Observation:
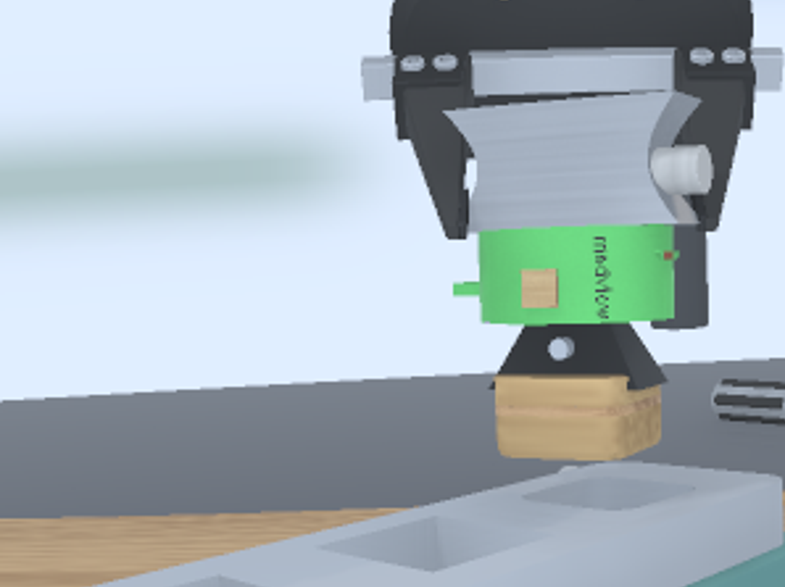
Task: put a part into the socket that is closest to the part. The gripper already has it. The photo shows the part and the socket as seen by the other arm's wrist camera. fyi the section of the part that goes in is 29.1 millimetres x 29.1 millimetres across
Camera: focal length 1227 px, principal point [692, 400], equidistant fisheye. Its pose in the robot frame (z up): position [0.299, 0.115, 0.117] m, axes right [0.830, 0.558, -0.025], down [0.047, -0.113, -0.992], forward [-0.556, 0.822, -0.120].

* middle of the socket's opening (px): [609, 492]
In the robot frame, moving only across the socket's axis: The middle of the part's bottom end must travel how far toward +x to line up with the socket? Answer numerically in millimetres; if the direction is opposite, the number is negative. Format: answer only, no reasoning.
2.5
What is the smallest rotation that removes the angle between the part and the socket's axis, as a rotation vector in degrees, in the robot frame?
[0, 0, 0]
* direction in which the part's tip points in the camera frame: [0.02, 0.99, 0.12]
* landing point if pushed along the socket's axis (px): [583, 496]
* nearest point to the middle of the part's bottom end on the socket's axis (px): [607, 445]
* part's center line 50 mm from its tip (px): [573, 211]
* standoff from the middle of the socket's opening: 10.4 mm
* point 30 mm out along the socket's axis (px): [604, 354]
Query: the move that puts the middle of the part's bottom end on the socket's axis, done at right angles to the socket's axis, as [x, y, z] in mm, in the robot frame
[2.5, 6.0, 0.0]
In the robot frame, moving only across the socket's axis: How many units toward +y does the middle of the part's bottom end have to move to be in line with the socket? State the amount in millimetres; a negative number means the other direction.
6.0
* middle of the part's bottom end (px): [581, 448]
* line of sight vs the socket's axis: 79 degrees
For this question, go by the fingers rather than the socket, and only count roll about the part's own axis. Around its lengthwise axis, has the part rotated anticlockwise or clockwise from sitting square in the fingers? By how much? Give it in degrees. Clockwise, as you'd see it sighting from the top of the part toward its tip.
clockwise, 26 degrees
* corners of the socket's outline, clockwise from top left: [510, 498], [597, 475], [706, 486], [622, 512]
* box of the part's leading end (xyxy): [493, 436, 664, 461]
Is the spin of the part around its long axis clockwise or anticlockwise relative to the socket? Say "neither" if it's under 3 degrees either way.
anticlockwise
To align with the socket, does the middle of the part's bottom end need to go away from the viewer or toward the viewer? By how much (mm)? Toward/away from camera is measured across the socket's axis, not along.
Hard to tell from this view: probably between 0.0 mm and 12.0 mm away. A closer look or another angle would help.
